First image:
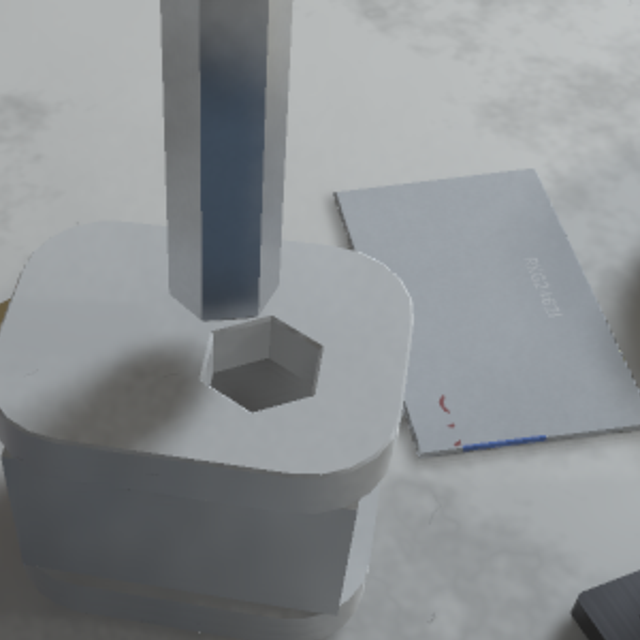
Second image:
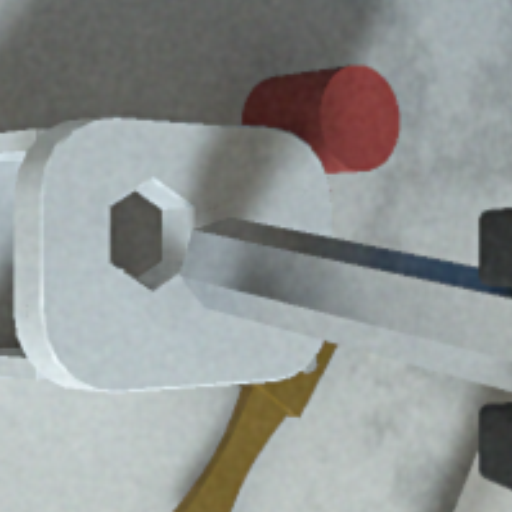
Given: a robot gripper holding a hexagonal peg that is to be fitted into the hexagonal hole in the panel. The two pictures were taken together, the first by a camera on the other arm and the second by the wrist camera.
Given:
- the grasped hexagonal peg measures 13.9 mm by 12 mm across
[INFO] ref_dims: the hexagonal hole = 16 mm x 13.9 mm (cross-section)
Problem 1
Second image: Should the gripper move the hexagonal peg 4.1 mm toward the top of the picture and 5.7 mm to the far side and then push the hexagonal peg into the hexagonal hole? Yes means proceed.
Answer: No. That move goes the wrong way. Tilt the hexagonal peg's tail end 8 degrees toward the top of the picture and 2 degrees to the near side, pivoting on its tip. Turn it 13 degrees counterclockwise, as seen from its tail end. Shift the hexagonal peg 4.1 mm toward the top of the picture and 5.7 mm to the near side. Then guide it straight in.

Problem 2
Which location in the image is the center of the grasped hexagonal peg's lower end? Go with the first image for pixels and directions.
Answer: (224,294)

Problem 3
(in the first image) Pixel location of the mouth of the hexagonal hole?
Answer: (261,363)

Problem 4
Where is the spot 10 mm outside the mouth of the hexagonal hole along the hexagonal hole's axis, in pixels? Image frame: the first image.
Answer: (265,307)

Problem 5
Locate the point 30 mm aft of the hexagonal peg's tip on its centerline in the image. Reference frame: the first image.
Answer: (226,68)

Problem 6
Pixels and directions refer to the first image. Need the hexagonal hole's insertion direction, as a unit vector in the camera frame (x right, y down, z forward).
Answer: [0.05, 0.56, 0.83]

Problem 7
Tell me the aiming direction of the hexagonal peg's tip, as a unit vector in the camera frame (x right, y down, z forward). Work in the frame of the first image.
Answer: [0.05, 0.68, 0.74]

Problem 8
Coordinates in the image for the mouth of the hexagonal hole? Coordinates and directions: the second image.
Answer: (152,234)

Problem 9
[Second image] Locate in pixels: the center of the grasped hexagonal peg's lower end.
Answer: (213,261)

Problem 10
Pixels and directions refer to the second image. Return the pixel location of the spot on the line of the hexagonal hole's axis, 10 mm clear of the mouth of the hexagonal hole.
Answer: (192,233)

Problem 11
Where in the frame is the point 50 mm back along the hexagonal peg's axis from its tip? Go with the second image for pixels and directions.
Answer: (464,320)

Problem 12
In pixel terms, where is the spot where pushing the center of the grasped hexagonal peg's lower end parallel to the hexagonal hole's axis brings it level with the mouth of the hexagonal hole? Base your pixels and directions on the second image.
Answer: (185,261)

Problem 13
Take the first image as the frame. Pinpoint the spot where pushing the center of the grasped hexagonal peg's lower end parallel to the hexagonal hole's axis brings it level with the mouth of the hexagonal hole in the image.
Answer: (223,334)

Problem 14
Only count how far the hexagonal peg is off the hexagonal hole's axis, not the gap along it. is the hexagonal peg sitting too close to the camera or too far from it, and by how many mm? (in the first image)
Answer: too far from the camera, 4.8 mm

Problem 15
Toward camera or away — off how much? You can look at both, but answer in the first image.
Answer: 4.8 mm away from the camera.
